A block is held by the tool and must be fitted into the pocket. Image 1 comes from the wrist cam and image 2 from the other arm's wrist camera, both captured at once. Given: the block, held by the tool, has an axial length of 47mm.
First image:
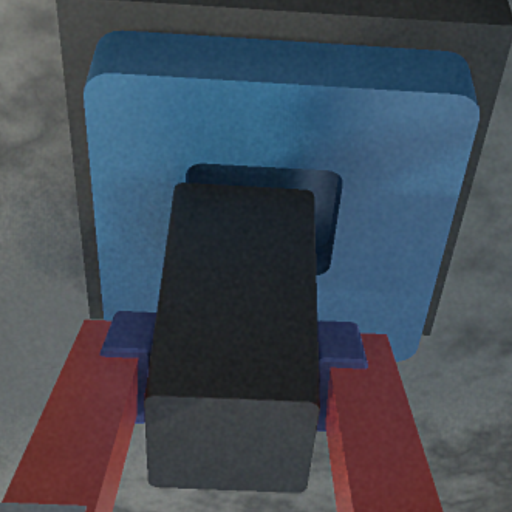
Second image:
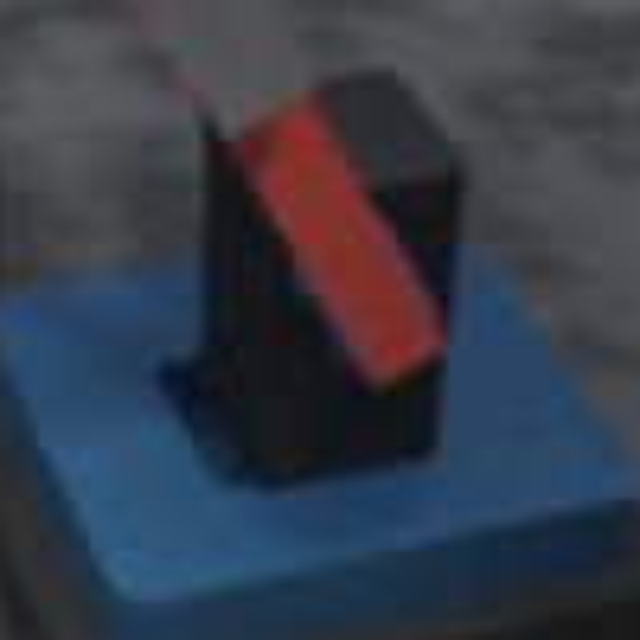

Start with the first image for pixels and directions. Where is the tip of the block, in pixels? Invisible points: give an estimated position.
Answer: (241, 234)
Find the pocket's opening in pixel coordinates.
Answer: (261, 222)
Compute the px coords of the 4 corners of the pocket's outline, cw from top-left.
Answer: (185, 162), (344, 171), (328, 276), (185, 269)
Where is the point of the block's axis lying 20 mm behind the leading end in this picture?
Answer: (237, 313)
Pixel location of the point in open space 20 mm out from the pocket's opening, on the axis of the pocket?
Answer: (258, 301)
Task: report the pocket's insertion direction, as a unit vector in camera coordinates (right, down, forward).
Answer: [0.00, -0.66, 0.75]
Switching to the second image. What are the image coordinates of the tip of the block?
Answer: (316, 417)
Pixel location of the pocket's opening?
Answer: (283, 408)
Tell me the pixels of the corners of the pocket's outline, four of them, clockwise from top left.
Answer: (150, 365), (341, 330), (420, 452), (220, 493)
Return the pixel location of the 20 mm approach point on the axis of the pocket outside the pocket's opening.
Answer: (291, 293)
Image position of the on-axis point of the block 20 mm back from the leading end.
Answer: (324, 303)
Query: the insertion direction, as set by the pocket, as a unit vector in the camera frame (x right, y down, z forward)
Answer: [-0.10, 0.77, 0.63]
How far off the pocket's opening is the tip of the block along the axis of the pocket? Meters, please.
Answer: 0.000 m
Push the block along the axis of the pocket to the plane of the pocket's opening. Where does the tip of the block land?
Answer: (316, 419)
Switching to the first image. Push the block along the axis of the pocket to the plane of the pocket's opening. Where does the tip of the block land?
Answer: (242, 234)
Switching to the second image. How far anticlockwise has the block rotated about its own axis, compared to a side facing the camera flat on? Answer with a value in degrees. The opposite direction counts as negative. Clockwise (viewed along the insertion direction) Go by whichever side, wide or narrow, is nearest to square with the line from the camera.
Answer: +24
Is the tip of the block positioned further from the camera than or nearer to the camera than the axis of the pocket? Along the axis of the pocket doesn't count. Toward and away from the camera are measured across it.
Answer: nearer
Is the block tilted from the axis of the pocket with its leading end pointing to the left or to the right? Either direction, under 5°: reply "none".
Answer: none
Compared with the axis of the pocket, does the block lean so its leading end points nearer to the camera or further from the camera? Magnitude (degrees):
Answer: 0°
